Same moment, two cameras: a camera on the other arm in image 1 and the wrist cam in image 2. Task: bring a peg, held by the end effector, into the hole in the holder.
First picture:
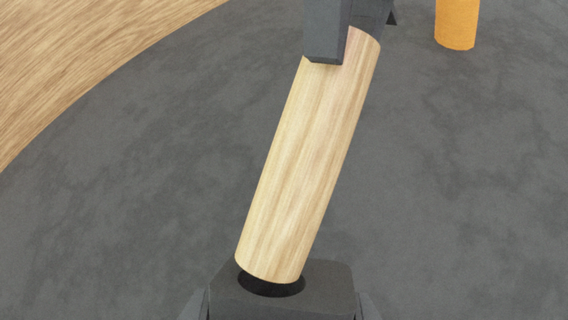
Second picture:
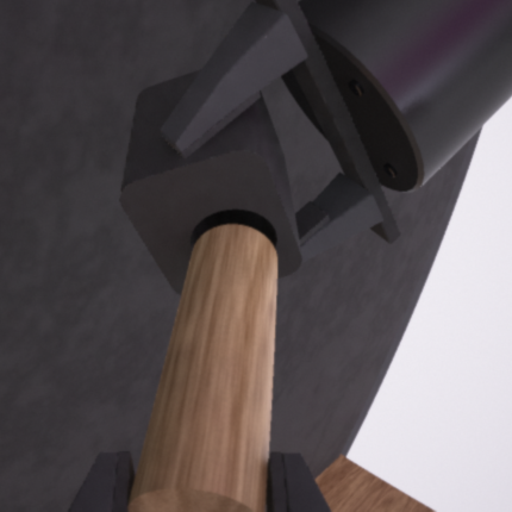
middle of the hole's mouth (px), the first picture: (271, 279)
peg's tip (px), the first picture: (267, 264)
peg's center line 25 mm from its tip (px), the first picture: (290, 201)
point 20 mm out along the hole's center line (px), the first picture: (276, 229)
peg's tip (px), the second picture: (234, 261)
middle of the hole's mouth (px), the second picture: (233, 241)
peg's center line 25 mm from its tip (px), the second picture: (226, 317)
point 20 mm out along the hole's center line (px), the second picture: (236, 294)
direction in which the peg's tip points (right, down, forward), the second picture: [0.12, -0.46, 0.88]
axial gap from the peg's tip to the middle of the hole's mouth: 5.5 mm
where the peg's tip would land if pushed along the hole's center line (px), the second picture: (233, 247)
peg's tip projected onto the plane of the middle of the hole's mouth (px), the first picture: (266, 277)

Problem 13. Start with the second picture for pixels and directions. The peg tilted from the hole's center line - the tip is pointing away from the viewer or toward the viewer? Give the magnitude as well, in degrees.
12° away

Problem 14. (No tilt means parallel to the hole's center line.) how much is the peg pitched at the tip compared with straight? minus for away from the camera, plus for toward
-12°

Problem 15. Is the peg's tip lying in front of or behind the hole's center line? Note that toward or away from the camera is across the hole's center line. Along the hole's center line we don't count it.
behind

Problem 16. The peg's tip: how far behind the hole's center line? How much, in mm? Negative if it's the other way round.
2.4

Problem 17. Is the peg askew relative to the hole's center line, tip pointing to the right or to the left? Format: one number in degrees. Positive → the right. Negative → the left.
6

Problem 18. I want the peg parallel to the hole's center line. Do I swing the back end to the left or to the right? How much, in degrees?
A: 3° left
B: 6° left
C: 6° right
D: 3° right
C

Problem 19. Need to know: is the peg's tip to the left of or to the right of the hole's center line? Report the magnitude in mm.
0.1 mm left

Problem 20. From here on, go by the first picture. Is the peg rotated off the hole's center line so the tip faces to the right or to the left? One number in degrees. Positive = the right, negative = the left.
-14

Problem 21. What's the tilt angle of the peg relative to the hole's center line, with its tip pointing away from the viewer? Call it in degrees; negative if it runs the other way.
-1
